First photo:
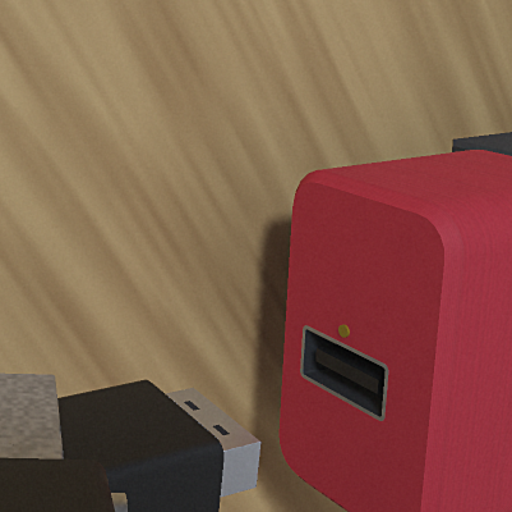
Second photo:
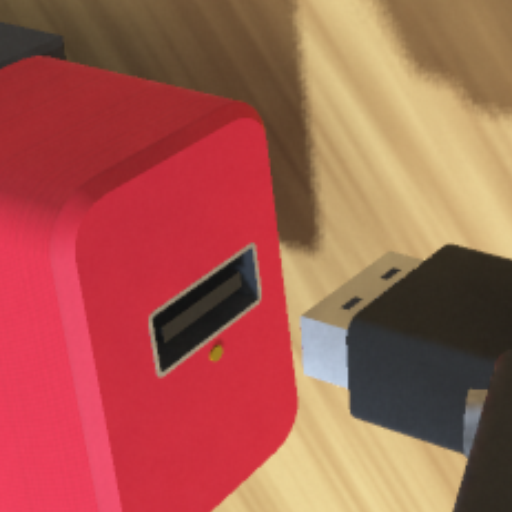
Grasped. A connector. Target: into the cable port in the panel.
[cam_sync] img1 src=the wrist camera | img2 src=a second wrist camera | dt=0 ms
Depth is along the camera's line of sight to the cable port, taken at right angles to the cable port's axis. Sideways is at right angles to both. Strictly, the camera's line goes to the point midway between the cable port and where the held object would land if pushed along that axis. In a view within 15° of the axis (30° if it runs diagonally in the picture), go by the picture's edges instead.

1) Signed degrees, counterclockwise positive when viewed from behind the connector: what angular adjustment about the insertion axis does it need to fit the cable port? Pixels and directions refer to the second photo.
+4

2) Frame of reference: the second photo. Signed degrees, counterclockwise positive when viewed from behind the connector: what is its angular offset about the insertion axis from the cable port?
-4

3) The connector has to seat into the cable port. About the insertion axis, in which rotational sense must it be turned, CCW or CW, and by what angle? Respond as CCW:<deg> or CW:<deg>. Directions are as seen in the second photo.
CCW:4

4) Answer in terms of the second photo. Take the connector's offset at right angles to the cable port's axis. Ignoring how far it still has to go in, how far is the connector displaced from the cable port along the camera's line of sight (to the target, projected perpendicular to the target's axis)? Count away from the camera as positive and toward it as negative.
-4 mm

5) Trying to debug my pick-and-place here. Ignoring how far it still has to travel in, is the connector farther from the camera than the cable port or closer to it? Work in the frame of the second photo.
Closer

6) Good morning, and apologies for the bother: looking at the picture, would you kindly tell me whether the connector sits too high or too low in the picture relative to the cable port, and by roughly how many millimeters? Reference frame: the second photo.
Too high, by 5 mm
